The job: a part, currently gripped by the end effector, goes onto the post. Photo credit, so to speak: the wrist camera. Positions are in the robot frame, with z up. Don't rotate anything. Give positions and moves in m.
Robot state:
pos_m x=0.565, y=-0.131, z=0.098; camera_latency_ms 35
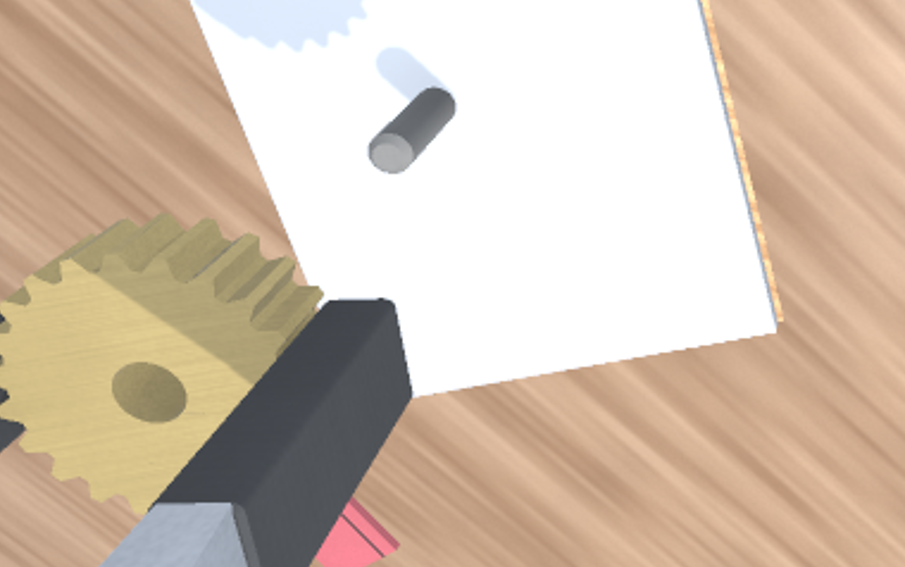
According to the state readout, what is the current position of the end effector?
x=0.565, y=-0.131, z=0.098

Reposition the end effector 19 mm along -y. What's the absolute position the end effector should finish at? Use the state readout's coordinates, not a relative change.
x=0.565, y=-0.150, z=0.098
